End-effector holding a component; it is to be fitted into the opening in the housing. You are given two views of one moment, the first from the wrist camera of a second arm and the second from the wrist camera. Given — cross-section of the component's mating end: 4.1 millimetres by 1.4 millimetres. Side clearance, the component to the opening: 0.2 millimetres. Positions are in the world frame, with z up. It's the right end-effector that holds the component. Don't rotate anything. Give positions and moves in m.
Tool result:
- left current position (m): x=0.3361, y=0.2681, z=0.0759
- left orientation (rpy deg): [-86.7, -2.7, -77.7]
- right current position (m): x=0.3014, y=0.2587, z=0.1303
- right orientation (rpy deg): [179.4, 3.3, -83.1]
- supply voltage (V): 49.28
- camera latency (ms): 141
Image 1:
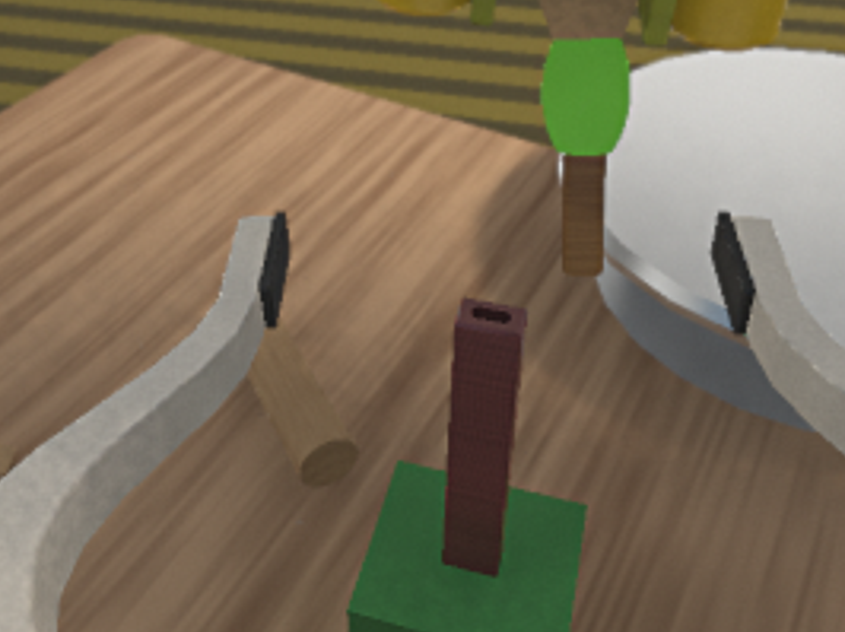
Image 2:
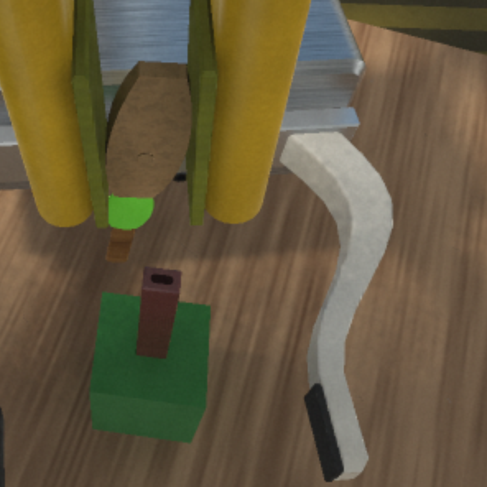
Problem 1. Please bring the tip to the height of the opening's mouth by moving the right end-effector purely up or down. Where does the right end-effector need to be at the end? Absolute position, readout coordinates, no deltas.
x=0.3014, y=0.2587, z=0.1223

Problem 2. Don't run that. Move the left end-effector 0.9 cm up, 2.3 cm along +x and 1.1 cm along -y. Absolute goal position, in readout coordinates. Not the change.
x=0.3591, y=0.2571, z=0.0849
